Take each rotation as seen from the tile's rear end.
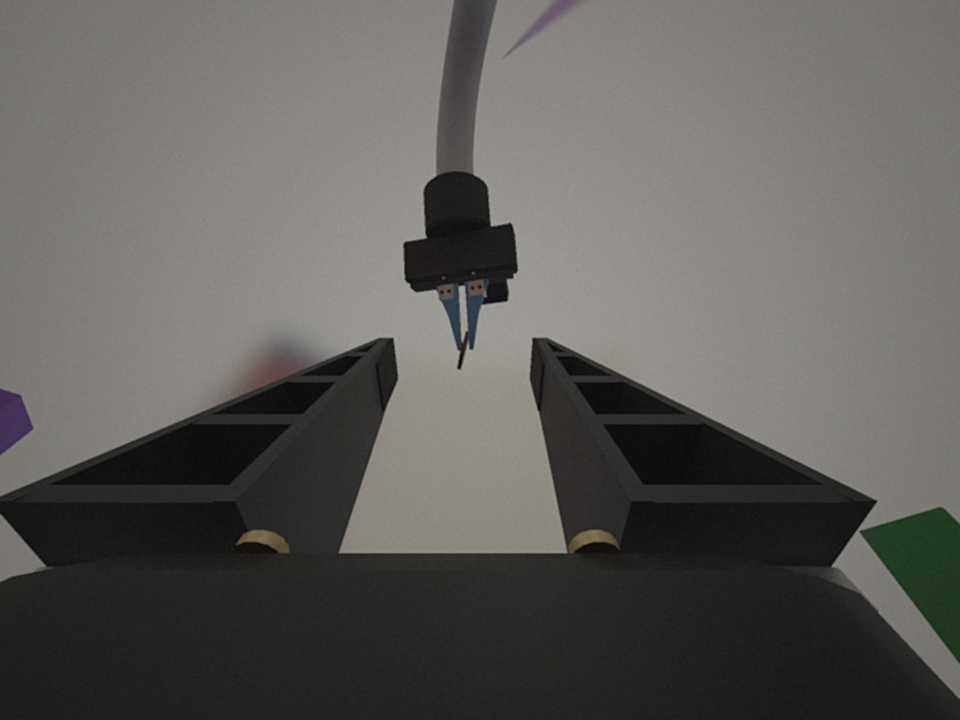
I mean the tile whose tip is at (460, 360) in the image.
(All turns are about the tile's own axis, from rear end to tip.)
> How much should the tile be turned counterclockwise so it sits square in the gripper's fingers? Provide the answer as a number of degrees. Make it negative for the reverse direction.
-21
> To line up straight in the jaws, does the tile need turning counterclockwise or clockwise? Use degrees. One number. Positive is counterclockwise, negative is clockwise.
-21
